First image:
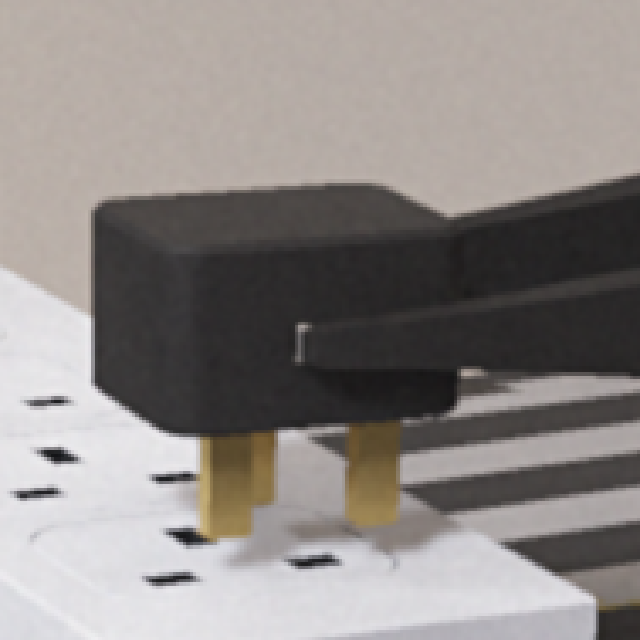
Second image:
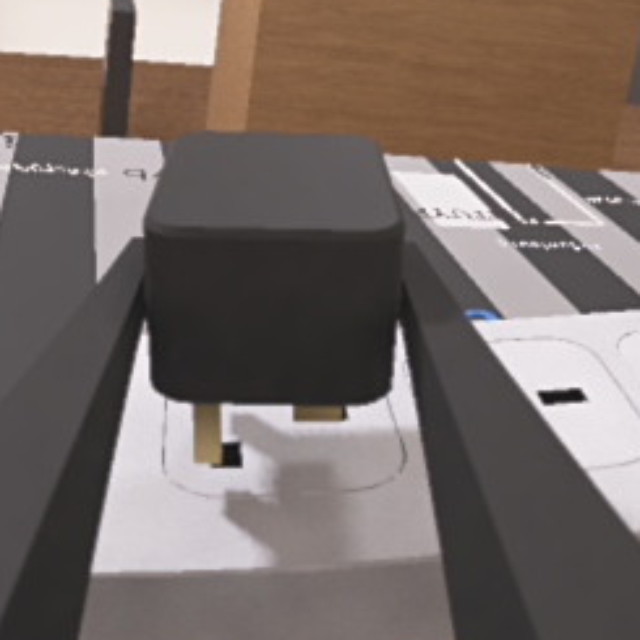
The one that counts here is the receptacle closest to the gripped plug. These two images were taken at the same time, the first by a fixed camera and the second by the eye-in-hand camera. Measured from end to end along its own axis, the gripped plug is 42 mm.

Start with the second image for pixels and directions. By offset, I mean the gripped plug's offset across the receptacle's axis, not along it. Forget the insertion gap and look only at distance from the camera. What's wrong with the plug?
Too close to the camera.
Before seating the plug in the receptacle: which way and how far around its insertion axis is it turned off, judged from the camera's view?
clockwise 4.4°
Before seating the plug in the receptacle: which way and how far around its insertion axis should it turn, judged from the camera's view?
counterclockwise 4.4°
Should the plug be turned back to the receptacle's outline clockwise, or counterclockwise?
counterclockwise
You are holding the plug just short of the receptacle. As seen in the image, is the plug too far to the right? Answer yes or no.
No
